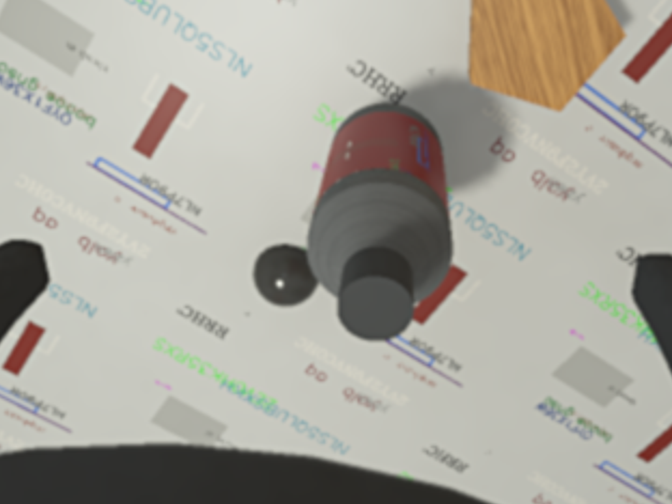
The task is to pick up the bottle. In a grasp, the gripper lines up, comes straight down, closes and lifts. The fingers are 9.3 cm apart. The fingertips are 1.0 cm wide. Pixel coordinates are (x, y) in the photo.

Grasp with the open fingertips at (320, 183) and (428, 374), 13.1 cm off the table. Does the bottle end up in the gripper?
Yes
